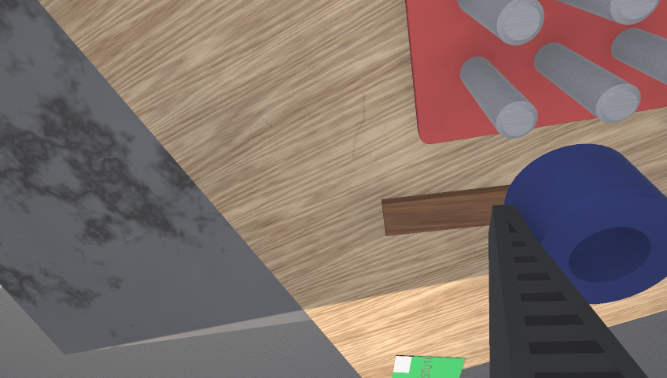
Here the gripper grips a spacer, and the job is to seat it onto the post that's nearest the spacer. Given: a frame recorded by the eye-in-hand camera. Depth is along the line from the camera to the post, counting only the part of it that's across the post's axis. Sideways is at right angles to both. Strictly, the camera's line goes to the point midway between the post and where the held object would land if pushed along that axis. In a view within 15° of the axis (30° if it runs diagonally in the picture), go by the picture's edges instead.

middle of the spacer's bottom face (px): (566, 196)
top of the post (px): (518, 122)
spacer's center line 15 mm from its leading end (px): (594, 235)
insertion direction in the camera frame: [0.04, -0.53, 0.85]
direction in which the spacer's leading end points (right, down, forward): [0.04, -0.57, 0.82]
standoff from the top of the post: 48 mm
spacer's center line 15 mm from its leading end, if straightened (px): (595, 233)
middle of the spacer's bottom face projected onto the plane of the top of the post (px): (506, 121)
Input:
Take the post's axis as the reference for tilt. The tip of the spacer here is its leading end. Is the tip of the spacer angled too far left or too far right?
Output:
Too far right
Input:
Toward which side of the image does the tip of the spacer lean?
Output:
Right
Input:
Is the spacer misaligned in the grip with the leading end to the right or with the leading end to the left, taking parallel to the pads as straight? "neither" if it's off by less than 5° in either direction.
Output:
neither
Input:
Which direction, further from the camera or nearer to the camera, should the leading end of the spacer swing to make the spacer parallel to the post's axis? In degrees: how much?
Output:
1° further
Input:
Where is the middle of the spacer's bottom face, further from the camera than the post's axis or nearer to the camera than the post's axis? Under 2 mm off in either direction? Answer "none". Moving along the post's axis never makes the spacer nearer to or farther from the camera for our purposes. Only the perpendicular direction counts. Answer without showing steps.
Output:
nearer
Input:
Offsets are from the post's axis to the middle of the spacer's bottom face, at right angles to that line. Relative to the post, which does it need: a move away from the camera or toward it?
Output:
away
